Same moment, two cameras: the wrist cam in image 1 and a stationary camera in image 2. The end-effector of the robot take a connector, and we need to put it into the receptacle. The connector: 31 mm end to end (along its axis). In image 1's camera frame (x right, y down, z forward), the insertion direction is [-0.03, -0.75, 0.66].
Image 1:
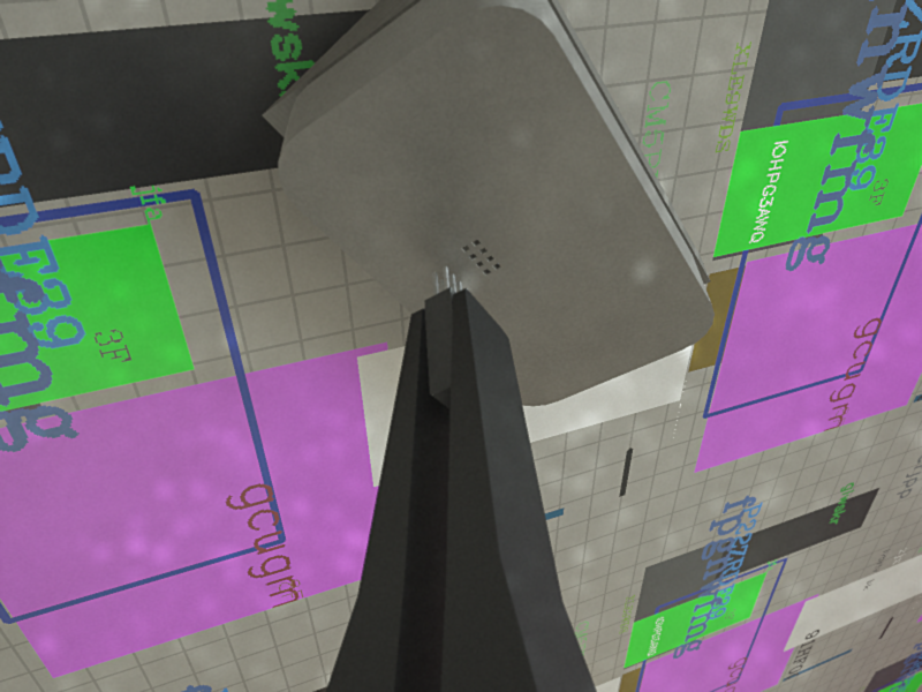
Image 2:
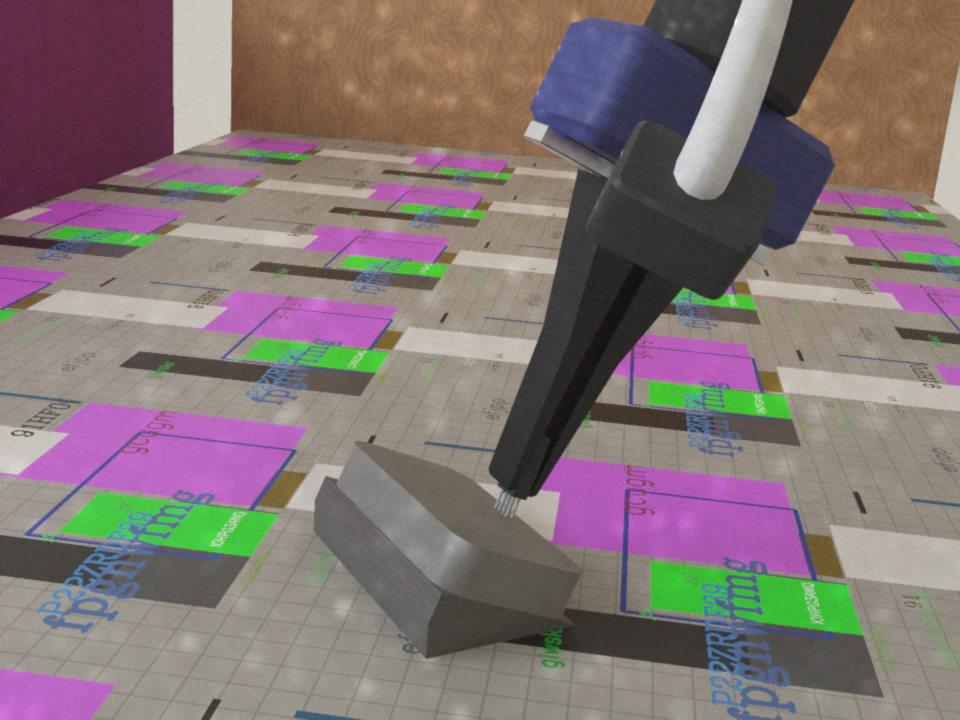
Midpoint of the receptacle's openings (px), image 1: (481, 258)
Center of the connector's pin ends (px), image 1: (450, 281)
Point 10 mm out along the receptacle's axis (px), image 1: (484, 292)
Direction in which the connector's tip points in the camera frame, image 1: [-0.08, -0.75, 0.65]
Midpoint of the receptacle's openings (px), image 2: (484, 513)
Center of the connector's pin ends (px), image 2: (503, 513)
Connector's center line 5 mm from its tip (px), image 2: (508, 500)
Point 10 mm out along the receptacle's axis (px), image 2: (496, 487)
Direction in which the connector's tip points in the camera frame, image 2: [-0.37, 0.93, 0.08]
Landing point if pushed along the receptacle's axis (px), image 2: (501, 517)
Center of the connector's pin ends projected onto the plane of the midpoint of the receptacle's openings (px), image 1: (450, 275)
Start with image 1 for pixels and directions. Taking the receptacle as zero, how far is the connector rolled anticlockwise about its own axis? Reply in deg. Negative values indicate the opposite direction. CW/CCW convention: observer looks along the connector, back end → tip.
-1.3
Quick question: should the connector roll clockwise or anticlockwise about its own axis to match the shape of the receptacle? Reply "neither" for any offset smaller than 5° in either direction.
neither
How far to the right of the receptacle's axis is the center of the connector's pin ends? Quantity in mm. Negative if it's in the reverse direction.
-6.6
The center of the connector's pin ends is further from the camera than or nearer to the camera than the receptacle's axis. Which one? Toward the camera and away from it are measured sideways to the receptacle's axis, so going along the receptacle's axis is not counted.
Further
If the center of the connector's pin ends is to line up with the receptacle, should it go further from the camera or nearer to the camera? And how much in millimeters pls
4.3 mm nearer
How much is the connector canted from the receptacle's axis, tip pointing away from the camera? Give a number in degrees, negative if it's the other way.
-1.0
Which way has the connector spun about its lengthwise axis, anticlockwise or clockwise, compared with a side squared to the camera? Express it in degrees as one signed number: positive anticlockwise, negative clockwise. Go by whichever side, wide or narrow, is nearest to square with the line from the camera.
+29.6
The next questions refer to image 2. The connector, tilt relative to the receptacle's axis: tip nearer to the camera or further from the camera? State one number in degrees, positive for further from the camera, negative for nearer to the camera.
-0.7
